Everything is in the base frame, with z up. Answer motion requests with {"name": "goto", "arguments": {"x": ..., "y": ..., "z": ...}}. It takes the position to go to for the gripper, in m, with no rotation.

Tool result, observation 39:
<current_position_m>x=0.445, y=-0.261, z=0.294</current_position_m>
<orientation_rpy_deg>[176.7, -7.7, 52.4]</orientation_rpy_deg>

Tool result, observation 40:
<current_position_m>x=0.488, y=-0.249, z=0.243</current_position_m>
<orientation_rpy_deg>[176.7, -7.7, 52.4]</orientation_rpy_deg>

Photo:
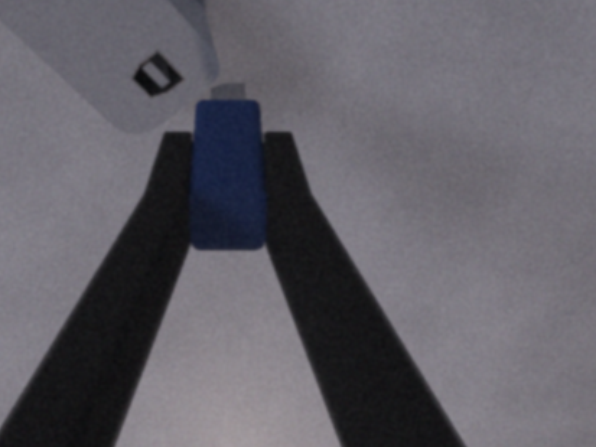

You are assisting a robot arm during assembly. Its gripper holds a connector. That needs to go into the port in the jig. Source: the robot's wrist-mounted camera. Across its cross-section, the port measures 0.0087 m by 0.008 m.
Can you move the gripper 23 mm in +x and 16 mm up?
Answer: {"name": "goto", "arguments": {"x": 0.511, "y": -0.249, "z": 0.259}}
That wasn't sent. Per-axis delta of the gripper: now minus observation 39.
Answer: x=0.043, y=0.012, z=-0.051
